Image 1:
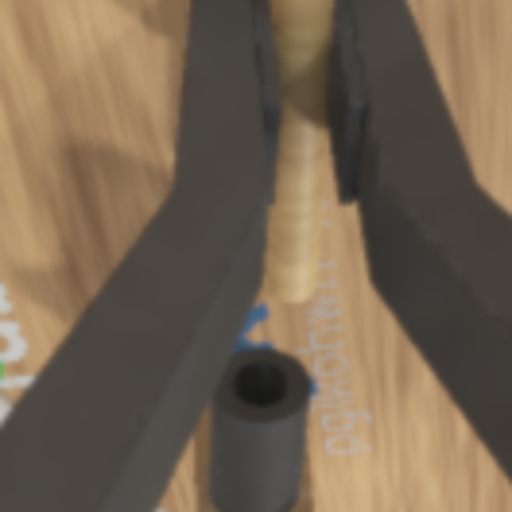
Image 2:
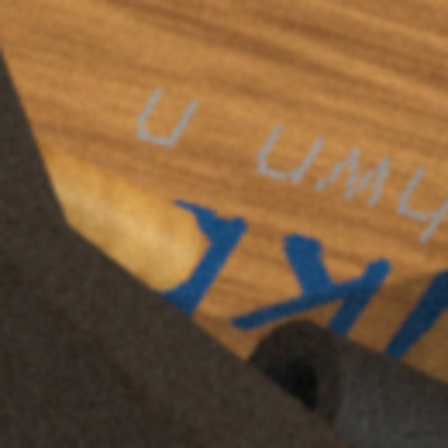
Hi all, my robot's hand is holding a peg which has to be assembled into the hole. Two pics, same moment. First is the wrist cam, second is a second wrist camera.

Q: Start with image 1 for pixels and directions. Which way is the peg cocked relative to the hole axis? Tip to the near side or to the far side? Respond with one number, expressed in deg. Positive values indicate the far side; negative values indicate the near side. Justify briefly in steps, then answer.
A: If it were straight, the peg would be seen about 44° from end-on
It's seen about 47° from end-on
Its back end leans 47 - 44 = 3° to the far side, so its tip points to the near side
=> -3

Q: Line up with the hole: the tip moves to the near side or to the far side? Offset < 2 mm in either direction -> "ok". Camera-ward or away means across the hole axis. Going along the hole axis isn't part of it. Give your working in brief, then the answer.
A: Image 1: tip at (290, 288), hole at (261, 384)
Image 2: tip at (179, 254), hole at (284, 399)
Let g be the gap along the axis, d the offset away from image 1's camera, and s the offset to the right in image 1
s ≈ 2.3 mm
In image 1 it looks 10.4 mm out along the axis: 0.64 g + 0.77 d - 0.01 s = 10.4
In image 2 it looks -6.0 mm across the axis (down is positive): -0.68 d - 0.74 s = -6.0
Solving: g = 8.7 mm, d = 6.3 mm
=> Near side

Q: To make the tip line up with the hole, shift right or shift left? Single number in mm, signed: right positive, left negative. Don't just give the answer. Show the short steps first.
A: Tip at (290, 288), hole at (261, 384)
Gap along the axis ≈ 8.7 mm
Pushed straight in, it lands at (285, 341)
Its miss has a component of 21.4 px right
Scale that way ≈ 9.26 px/mm
Offset = 21.4 / 9.26 = 2.3 mm
=> -2.3
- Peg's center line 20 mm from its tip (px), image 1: (297, 137)
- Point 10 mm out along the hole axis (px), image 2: (158, 343)
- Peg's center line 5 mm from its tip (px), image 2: (116, 223)
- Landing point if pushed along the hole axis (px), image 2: (285, 301)

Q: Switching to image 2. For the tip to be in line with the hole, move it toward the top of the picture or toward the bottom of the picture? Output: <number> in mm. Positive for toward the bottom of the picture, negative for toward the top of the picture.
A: 5.9

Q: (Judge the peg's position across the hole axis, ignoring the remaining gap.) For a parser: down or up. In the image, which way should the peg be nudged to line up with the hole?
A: down

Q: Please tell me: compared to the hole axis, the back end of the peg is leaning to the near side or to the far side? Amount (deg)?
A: 3 degrees to the far side
